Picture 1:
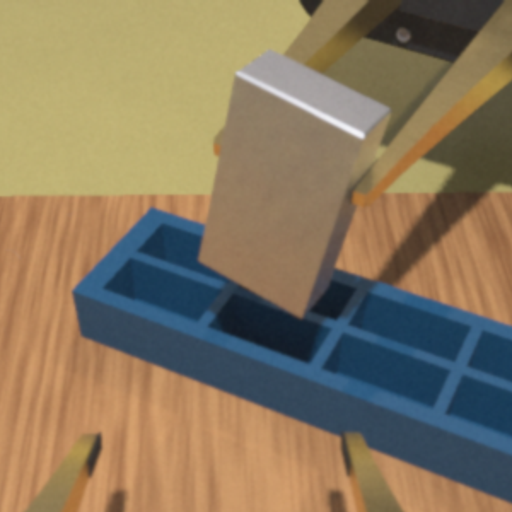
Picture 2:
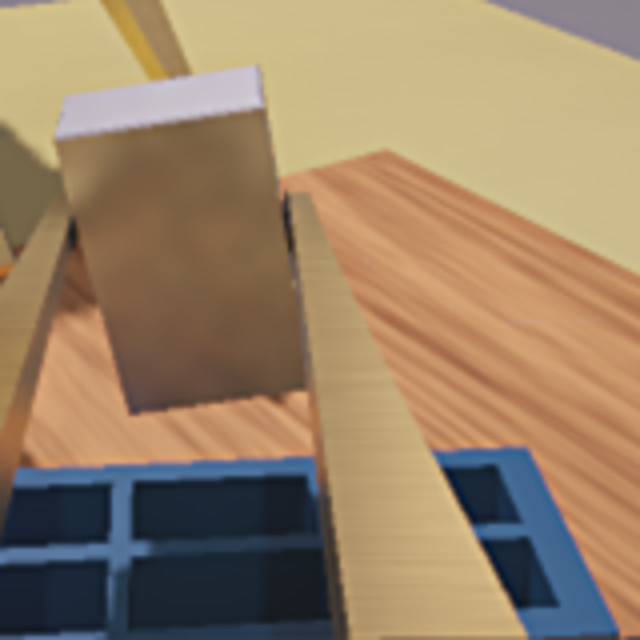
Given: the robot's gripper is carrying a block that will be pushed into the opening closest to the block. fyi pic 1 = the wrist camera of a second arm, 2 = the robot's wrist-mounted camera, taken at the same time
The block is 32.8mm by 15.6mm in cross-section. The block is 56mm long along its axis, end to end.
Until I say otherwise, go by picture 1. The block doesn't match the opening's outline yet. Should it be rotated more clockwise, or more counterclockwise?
It should be rotated more counterclockwise.
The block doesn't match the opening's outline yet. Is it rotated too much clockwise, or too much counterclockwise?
It's rotated too much clockwise.
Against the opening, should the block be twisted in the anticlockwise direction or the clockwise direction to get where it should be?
anticlockwise
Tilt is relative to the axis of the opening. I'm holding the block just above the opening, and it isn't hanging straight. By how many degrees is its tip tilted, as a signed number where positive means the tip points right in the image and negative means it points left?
-11°
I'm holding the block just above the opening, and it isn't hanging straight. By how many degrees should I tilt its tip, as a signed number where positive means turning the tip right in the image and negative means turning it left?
11°
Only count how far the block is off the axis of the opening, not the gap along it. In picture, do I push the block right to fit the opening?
Yes
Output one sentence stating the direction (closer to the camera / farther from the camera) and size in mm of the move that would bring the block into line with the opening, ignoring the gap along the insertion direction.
Move it 5.0 mm farther from the camera.
